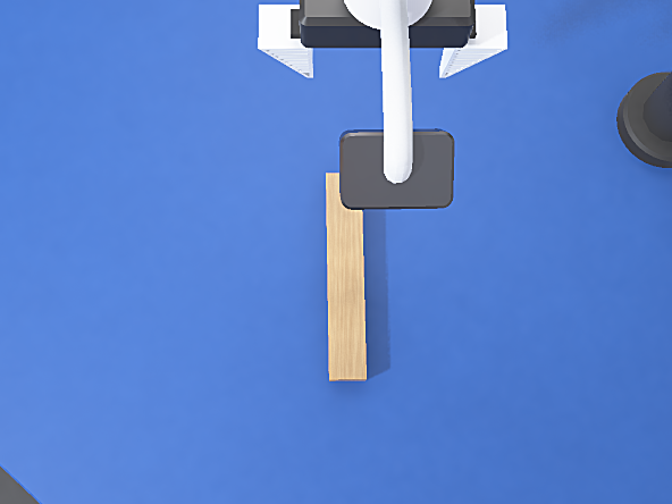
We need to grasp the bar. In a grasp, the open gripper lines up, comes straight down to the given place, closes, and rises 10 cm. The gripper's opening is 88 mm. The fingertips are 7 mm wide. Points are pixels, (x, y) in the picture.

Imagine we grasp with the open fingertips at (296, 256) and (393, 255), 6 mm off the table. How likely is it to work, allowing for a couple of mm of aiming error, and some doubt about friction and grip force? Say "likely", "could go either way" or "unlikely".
likely
